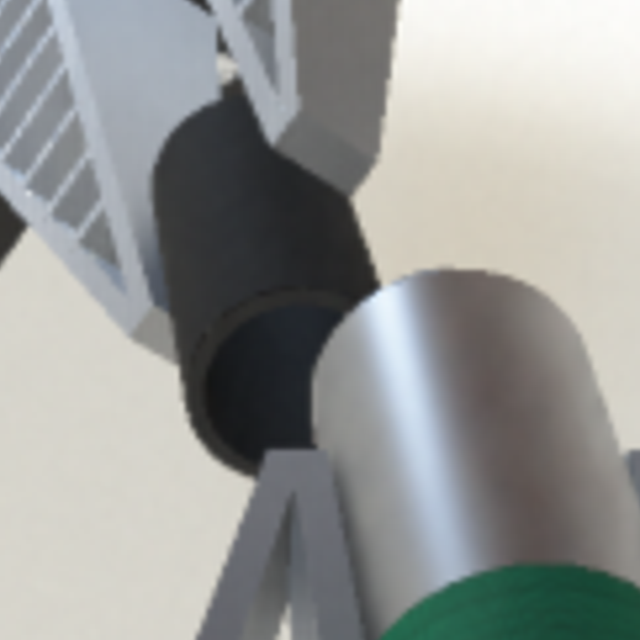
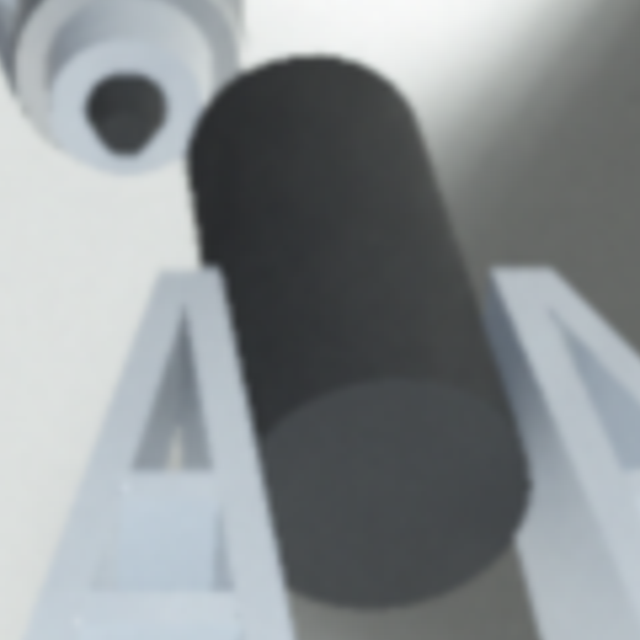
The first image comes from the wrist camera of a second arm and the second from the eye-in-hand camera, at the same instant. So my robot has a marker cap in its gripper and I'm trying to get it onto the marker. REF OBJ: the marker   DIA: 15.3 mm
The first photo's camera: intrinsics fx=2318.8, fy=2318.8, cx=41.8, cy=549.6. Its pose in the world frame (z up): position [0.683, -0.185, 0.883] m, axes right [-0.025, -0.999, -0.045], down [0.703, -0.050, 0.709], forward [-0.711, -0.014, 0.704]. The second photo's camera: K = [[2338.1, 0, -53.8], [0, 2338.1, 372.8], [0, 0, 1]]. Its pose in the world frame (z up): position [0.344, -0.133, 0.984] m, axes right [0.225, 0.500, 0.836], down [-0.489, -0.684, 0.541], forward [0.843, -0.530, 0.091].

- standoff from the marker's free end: 6.4 mm
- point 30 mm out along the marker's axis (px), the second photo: (117, 326)
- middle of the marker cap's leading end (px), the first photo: (296, 388)
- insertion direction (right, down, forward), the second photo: [0.08, -0.57, 0.82]
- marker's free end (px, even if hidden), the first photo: (430, 313)
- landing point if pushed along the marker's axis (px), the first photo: (301, 427)
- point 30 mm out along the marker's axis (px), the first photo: (392, 156)
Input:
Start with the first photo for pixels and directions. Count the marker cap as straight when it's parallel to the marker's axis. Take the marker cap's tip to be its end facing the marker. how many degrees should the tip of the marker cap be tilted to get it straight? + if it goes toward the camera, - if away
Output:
-3°
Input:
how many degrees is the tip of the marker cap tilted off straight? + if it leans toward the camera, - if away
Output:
+3°
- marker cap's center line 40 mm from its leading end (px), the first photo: (251, 210)
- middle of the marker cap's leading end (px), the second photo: (302, 156)
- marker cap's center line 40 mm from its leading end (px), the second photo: (369, 440)
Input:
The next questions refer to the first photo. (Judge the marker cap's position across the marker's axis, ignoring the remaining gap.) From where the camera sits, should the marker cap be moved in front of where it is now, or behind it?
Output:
in front
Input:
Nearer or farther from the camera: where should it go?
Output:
nearer
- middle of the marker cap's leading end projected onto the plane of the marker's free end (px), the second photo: (299, 119)
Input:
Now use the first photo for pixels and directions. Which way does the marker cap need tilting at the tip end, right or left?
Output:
Left
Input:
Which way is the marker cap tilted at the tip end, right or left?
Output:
Right
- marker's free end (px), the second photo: (125, 135)
